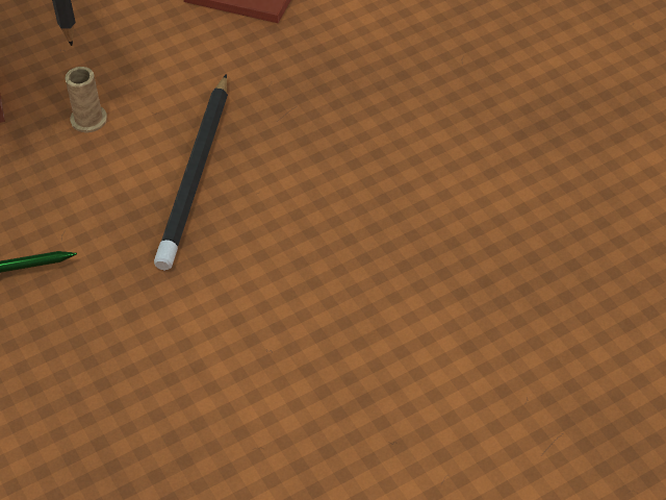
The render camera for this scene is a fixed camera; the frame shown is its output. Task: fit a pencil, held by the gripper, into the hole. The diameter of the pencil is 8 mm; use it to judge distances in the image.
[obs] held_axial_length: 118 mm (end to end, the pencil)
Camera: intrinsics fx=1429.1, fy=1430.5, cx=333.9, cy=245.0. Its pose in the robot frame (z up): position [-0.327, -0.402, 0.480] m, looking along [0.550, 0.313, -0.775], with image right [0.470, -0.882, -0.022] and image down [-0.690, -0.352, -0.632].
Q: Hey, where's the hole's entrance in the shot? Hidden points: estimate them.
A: (79, 76)

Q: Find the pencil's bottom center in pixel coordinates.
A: (71, 45)

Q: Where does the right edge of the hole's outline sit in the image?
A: (89, 74)

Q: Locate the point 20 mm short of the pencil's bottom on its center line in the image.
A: (63, 11)

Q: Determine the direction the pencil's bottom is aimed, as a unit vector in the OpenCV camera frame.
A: [0.02, 0.63, 0.78]

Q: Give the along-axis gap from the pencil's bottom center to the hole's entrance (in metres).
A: 0.0194 m

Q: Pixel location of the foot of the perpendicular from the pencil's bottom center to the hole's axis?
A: (72, 44)

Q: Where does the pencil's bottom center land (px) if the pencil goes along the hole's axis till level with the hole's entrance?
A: (78, 77)

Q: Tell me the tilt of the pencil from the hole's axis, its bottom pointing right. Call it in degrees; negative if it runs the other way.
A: 0

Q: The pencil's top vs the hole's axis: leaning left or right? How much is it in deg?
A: 0 deg

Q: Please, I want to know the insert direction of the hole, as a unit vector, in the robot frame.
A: [0.00, 0.00, -1.00]

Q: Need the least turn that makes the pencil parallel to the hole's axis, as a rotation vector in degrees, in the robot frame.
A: [0, 0, 0]

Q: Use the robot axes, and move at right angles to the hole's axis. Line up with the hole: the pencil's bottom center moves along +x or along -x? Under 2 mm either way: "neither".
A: neither

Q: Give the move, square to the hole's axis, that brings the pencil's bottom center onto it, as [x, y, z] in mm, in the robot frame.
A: [0.7, 0.0, 0.0]
